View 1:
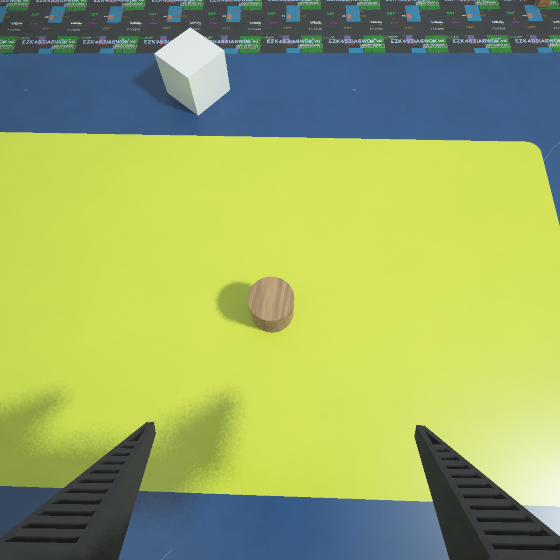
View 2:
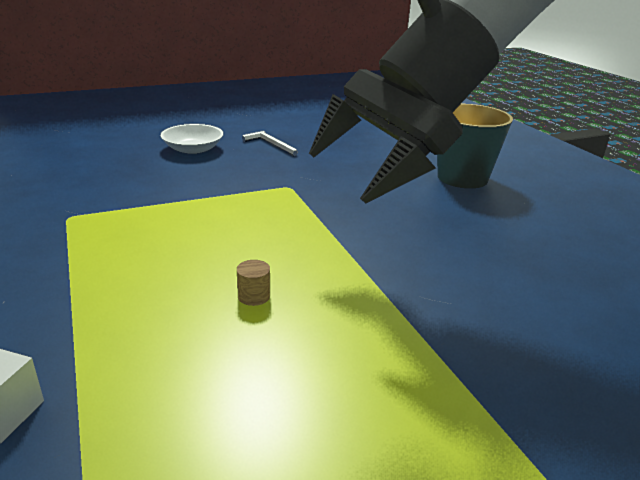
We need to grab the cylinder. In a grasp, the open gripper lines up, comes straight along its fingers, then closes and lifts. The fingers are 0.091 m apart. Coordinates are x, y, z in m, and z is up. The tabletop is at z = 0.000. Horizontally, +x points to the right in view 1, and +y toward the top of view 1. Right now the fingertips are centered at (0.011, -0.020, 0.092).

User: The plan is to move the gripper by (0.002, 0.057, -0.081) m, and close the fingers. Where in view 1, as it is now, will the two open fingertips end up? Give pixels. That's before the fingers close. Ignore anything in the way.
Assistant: (209, 328) and (364, 329)

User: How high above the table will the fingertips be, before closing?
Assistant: 0.011 m

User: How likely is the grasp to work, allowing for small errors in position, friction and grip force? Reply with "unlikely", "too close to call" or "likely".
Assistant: unlikely
